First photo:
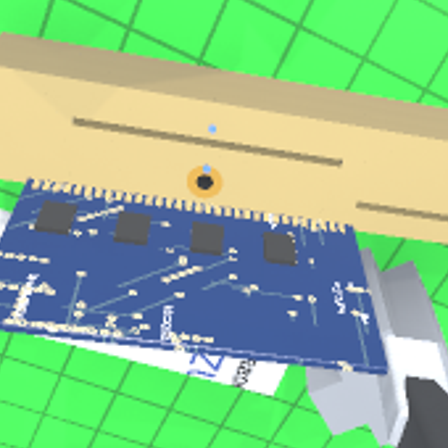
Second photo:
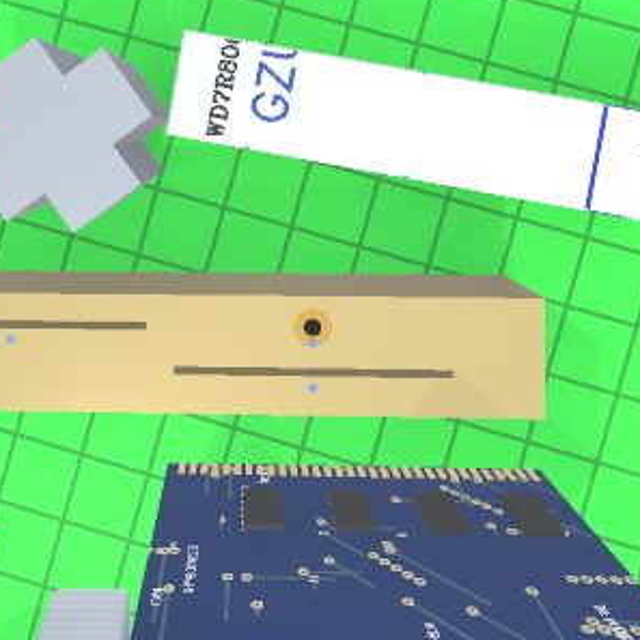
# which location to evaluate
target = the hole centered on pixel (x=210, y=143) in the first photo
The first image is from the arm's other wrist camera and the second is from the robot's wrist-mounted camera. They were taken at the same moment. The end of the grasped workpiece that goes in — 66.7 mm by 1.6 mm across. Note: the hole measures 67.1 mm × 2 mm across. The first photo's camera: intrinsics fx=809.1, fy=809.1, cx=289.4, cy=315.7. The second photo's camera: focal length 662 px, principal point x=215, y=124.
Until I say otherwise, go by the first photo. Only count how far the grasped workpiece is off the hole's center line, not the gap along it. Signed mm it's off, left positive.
2.5 mm

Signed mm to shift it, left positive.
-2.5 mm

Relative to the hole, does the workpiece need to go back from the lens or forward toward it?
Back from the lens, 3.2 mm.

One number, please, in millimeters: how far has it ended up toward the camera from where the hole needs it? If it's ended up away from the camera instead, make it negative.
+3.2 mm

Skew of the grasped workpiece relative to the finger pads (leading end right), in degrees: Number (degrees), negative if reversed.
-2

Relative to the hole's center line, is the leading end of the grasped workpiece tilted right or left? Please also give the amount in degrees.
0 degrees
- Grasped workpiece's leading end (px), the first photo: x=195, y=205
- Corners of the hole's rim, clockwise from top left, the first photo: x=76, y=117, x=339, y=159, x=337, y=166, x=75, y=125
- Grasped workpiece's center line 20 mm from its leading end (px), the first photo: x=191, y=256
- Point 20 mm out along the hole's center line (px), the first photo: x=208, y=178
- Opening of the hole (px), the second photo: x=312, y=372
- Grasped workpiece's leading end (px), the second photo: x=351, y=469
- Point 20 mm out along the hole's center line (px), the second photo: x=323, y=407
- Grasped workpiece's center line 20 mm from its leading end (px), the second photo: x=373, y=538
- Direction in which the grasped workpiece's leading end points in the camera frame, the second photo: [0.04, 0.00, 1.00]
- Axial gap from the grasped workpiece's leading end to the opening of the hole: 3.93 cm
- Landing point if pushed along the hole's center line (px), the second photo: x=324, y=384
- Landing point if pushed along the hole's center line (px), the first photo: x=201, y=130
